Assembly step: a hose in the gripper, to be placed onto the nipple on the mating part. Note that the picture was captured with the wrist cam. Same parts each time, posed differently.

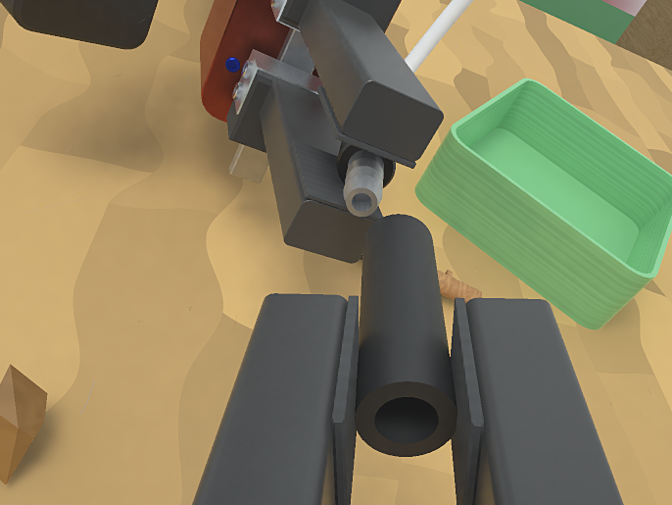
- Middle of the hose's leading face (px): [398, 244]
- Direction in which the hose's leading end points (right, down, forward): [0.00, -0.51, 0.86]

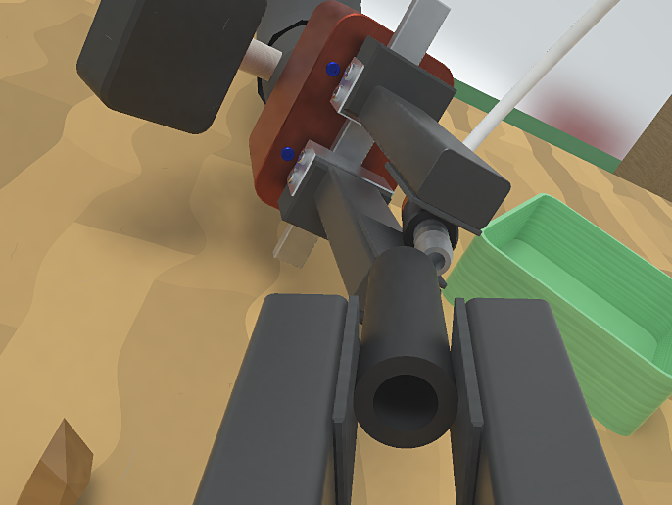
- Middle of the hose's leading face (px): [403, 278]
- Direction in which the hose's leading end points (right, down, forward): [0.03, -0.31, 0.95]

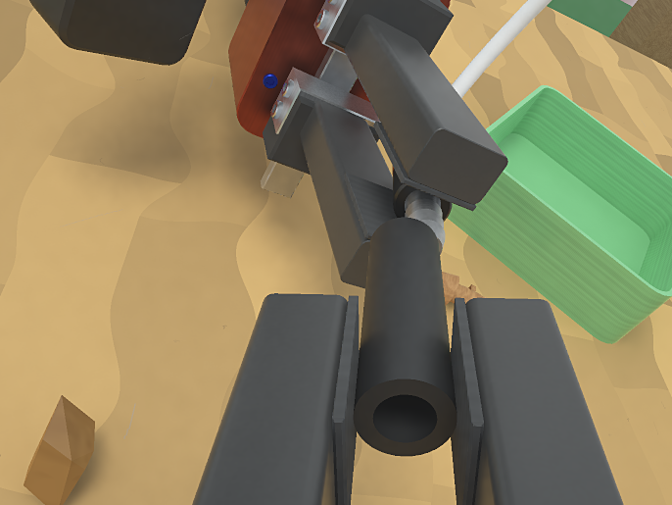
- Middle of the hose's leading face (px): [404, 247]
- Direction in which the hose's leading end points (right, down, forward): [0.03, -0.49, 0.87]

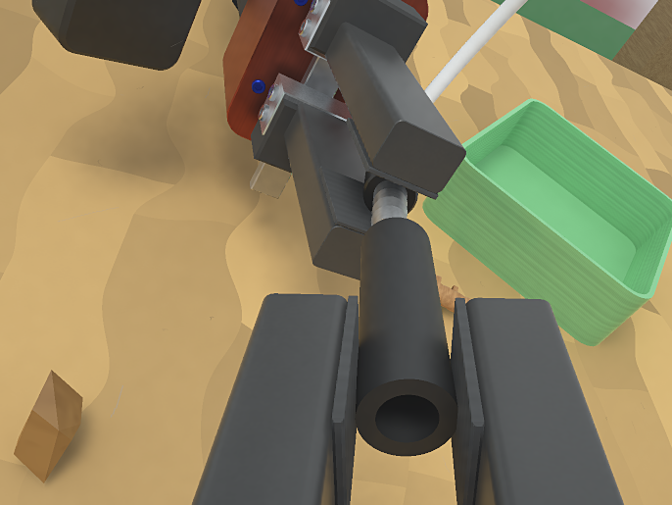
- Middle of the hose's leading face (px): [395, 247]
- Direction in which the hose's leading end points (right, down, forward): [-0.01, -0.49, 0.87]

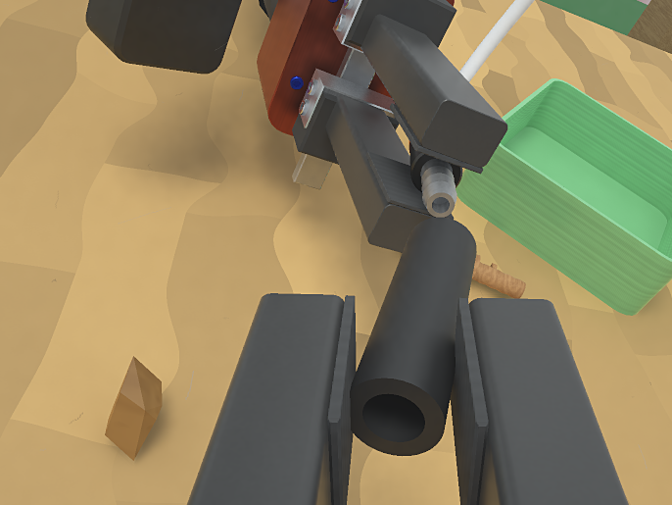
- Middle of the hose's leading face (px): [441, 248]
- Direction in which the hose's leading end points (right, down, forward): [0.22, -0.49, 0.84]

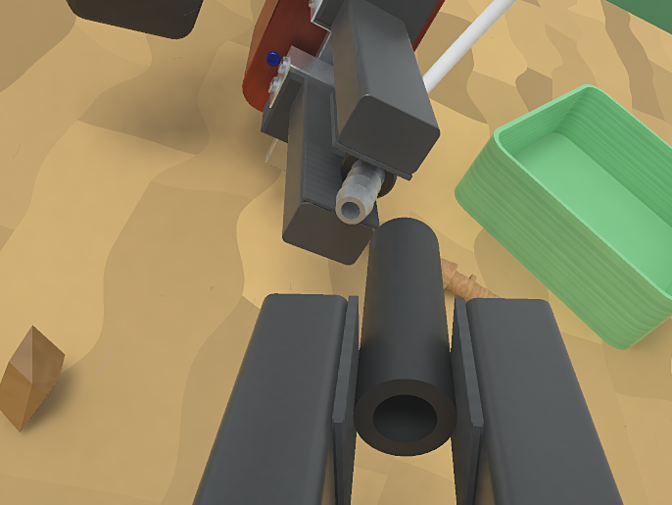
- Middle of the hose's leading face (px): [404, 247]
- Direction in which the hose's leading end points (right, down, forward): [0.03, -0.49, 0.87]

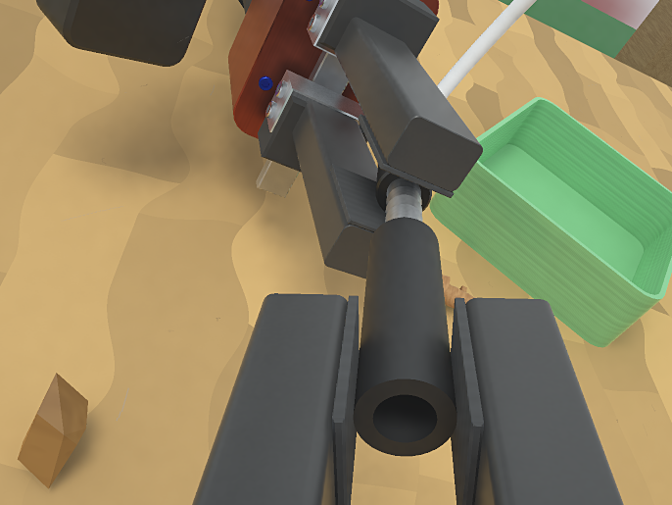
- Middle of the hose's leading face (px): [404, 247]
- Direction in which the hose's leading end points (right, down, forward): [0.03, -0.49, 0.87]

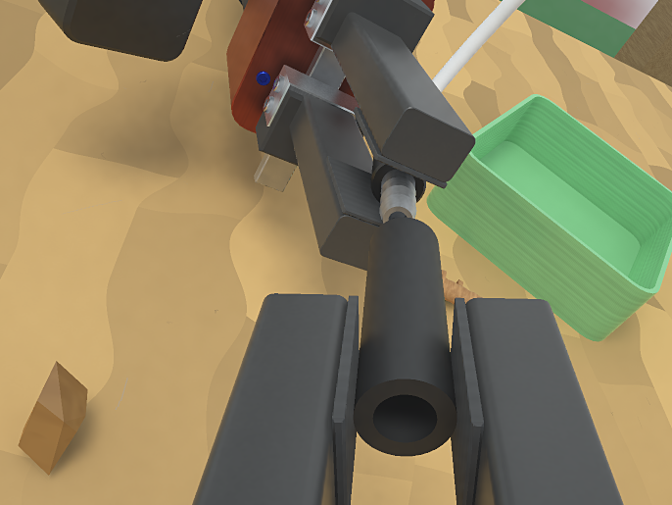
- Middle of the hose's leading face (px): [404, 247]
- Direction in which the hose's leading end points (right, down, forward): [0.03, -0.49, 0.87]
